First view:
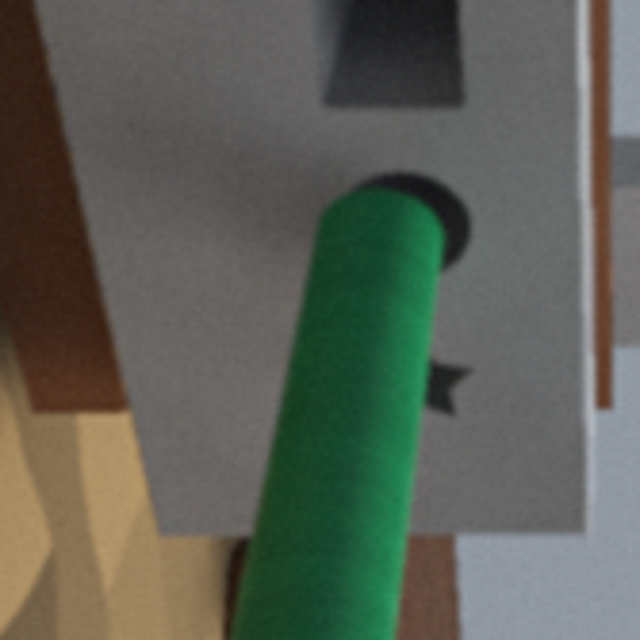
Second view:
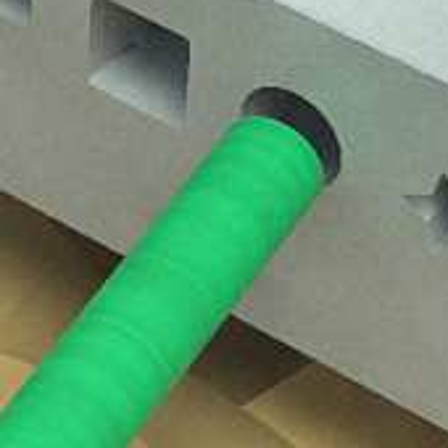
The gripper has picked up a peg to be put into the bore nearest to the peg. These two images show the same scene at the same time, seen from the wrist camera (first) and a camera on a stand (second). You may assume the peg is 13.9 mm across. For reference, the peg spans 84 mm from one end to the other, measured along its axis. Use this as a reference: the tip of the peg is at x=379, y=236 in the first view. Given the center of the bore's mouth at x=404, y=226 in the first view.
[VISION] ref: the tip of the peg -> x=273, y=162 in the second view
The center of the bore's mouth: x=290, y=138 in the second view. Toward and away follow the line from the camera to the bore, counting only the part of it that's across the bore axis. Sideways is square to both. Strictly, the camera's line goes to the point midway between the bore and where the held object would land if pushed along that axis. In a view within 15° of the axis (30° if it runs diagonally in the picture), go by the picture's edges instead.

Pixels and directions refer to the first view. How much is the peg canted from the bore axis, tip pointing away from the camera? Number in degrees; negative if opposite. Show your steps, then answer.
Tip at x=379, y=236
30 mm back along its center line: x=344, y=449
If it were straight, that would be at x=340, y=424
The difference has a component of 26.1 px away from the camera
At about 7.61 px/mm, that's 26.1 / 7.61 = 3.4 mm
Its rear end leans asin(3.4 / 30) = 7° that way, so its tip points toward the camera
Final answer: -7
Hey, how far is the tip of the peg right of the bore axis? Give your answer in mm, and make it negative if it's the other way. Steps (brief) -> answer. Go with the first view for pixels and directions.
Tip at x=379, y=236, bore at x=404, y=226
Gap along the axis ≈ 2.6 mm
Pushed straight in, it lands at x=382, y=222
Its miss has a component of 22.7 px left
Scale that way ≈ 8.99 px/mm
Offset = 22.7 / 8.99 = 2.5 mm
Final answer: -2.5
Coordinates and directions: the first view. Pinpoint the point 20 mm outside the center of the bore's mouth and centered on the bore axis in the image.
x=383, y=342
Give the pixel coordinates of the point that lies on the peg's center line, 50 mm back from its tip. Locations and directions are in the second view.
x=71, y=421
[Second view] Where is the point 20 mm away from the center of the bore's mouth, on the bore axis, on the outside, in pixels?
x=197, y=228
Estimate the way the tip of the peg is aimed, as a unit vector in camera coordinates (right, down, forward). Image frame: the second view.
[0.52, -0.65, 0.56]
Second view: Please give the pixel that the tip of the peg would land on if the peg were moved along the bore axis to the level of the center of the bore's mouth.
x=284, y=151
